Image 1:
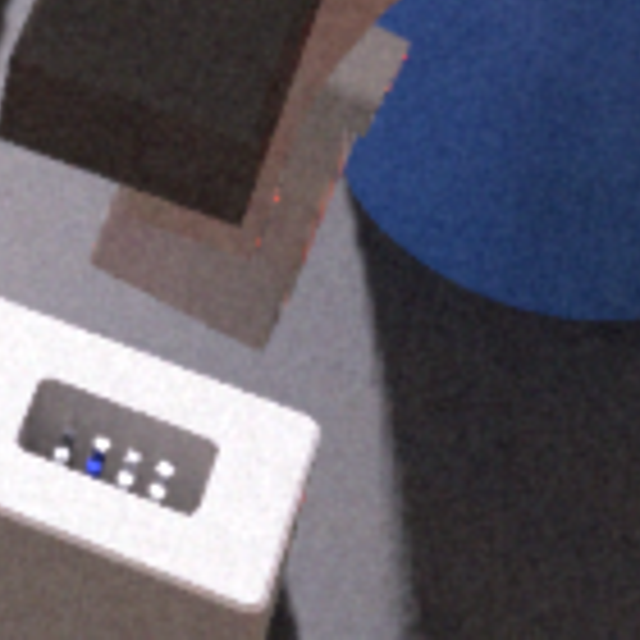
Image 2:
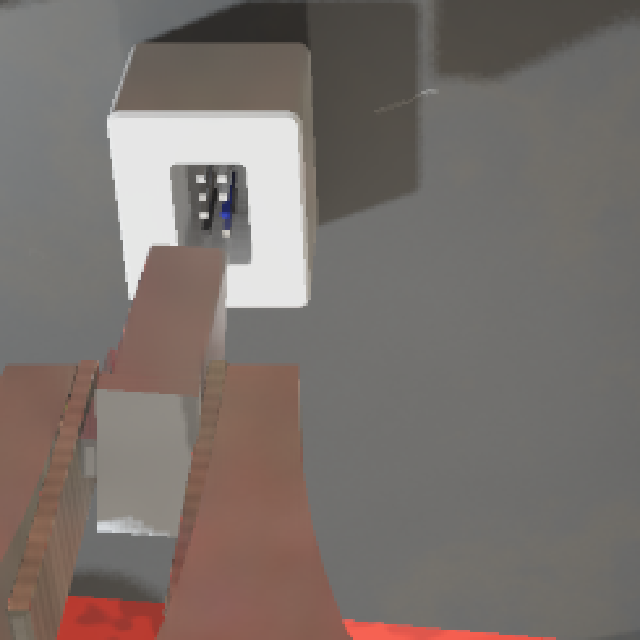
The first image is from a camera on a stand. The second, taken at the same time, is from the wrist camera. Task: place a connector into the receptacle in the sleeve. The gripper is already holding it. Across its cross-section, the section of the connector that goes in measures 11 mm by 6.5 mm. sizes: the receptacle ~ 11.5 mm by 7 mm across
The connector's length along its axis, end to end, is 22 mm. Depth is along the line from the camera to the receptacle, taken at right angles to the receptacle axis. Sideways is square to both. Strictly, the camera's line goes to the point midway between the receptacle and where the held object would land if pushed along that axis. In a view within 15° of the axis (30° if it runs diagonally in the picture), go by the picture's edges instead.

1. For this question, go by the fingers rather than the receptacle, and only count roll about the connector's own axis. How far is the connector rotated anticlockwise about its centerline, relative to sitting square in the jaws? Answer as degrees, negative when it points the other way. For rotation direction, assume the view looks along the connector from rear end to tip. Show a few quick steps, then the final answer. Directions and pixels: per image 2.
Across its tip, its midline runs from [148, 298] to [226, 304]
Square in the fingers, that would run from [148, 301] to [226, 301]
So it's rolled about 5° clockwise
Answer: -5
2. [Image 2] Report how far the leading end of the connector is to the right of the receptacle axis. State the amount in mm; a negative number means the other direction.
-0.5
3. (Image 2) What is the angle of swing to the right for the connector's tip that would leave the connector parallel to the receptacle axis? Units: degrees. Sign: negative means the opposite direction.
-1
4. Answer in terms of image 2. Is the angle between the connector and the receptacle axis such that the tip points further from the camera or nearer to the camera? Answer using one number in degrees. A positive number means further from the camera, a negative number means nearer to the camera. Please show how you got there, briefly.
Tip at [187, 301]
20 mm back along its center line: [149, 449]
If it were straight, that would be at [152, 470]
The difference has a component of 18.9 px nearer to the camera
At about 10.21 px/mm, that's 18.9 / 10.21 = 1.9 mm
Its rear end leans asin(1.9 / 20) = 5° that way, so its tip points further from the camera
Answer: 5
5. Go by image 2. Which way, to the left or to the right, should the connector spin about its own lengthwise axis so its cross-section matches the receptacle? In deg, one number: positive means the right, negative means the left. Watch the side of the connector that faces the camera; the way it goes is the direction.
-5
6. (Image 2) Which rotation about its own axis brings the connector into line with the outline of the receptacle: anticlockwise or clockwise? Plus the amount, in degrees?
5 deg anticlockwise
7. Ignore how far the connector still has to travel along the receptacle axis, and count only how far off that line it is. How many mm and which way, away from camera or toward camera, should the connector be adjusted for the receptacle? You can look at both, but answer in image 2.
1.9 mm away from the camera.
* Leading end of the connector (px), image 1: [189, 278]
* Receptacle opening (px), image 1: [117, 444]
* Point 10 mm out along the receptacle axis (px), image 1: [141, 332]
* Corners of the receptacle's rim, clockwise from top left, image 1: [41, 372], [222, 442], [195, 520], [11, 446]
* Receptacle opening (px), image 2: [211, 215]
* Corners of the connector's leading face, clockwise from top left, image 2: [149, 241], [229, 247], [224, 359], [147, 353]
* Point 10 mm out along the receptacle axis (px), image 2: [198, 280]
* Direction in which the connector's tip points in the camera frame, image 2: [0.00, -0.45, 0.89]
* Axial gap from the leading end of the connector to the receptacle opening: 15.7 mm
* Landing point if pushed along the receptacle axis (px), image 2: [209, 197]
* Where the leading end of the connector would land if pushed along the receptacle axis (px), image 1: [148, 456]
